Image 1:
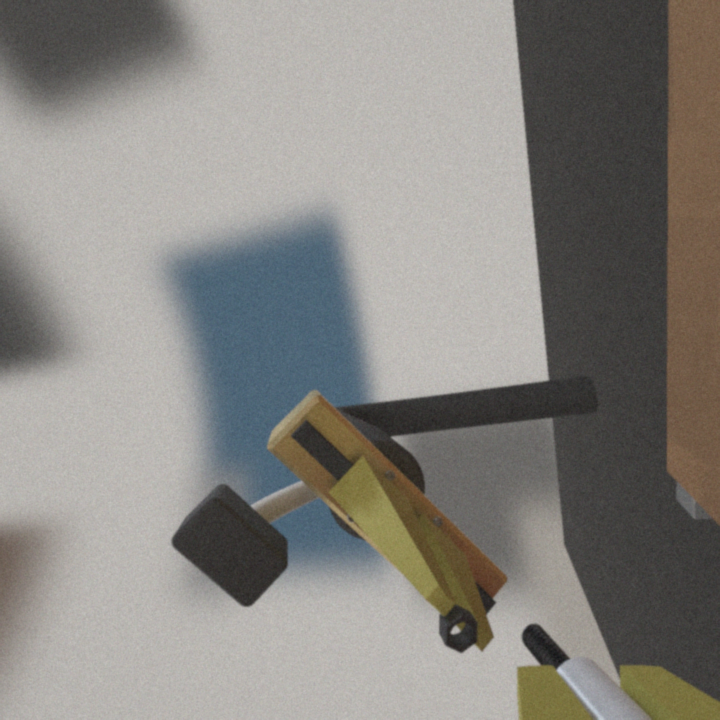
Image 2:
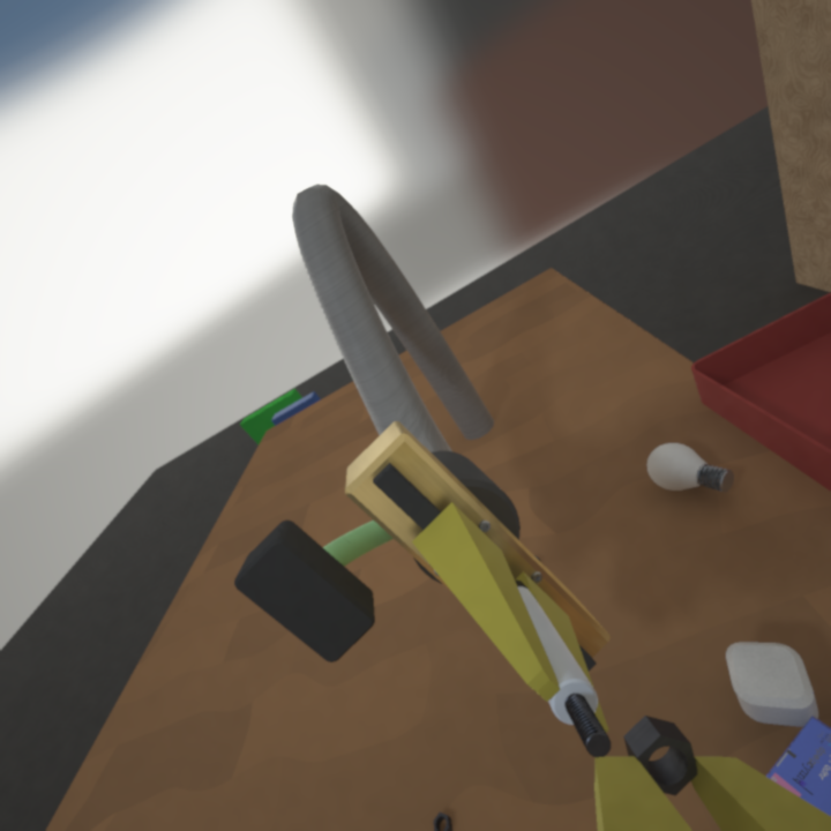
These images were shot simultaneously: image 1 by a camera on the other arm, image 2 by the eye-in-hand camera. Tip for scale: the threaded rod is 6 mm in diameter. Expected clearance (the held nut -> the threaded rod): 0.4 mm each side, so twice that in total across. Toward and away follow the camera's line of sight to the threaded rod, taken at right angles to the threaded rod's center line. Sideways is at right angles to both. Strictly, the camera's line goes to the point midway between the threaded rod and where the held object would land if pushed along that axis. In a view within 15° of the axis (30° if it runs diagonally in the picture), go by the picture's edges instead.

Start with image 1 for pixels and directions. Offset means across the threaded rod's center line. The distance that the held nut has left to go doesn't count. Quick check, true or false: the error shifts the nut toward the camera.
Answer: False
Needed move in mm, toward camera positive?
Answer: 4.0 mm
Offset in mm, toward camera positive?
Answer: -4.0 mm
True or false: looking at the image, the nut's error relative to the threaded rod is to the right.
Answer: False
